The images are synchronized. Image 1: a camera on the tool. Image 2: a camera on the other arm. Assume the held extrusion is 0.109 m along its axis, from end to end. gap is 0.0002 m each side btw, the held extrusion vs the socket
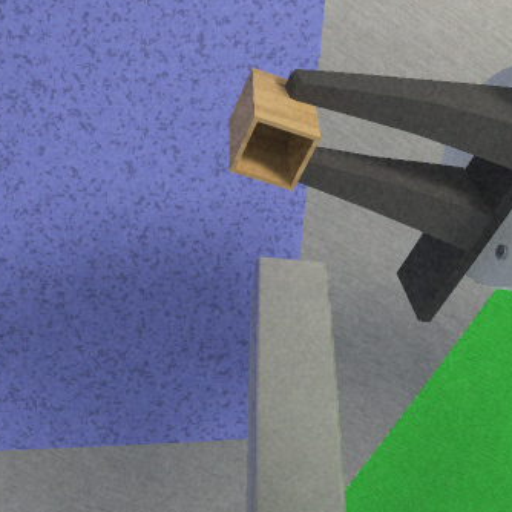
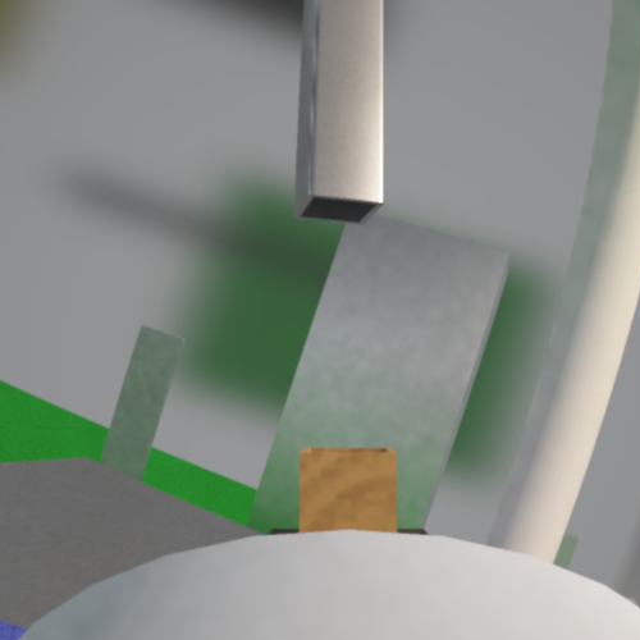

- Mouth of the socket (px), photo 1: (274, 154)
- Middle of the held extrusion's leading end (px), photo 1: (288, 286)
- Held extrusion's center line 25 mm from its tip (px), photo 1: (290, 371)
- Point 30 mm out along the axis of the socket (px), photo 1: (280, 227)
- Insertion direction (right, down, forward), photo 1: [-0.04, -0.73, 0.69]
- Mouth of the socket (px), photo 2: (348, 450)
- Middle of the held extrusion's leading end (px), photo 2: (337, 210)
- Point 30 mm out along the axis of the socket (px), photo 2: (348, 297)
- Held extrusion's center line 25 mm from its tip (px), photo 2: (340, 99)
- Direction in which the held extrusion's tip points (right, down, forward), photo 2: [-0.02, 0.99, -0.10]
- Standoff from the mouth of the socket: 47.2 mm
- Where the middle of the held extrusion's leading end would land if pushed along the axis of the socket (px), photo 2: (337, 450)
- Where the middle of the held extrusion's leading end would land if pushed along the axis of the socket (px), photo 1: (277, 163)

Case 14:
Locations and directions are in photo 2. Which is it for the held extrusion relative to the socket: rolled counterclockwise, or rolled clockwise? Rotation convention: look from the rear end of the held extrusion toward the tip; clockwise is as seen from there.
Counterclockwise

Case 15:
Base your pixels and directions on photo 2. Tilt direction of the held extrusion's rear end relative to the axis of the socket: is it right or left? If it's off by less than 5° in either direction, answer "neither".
neither

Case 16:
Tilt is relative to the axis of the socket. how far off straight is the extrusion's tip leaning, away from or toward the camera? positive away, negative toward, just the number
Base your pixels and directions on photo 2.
-3°
